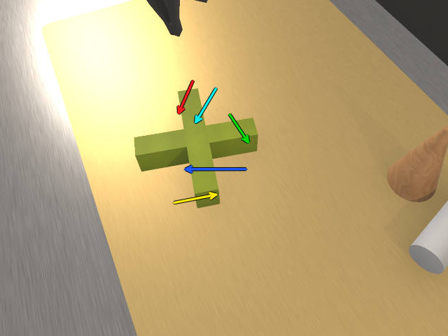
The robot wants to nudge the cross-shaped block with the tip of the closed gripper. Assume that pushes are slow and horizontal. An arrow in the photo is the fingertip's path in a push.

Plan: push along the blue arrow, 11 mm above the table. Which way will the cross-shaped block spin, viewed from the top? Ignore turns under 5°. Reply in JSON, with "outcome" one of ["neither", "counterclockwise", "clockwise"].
{"outcome": "clockwise"}
